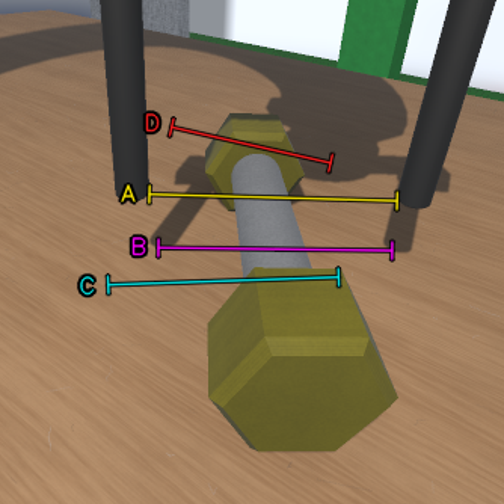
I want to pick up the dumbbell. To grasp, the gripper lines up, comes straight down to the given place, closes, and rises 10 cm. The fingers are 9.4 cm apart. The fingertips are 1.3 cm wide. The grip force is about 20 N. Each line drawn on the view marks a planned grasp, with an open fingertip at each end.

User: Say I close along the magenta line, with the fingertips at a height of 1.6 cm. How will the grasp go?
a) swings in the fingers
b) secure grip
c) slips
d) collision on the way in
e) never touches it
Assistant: b
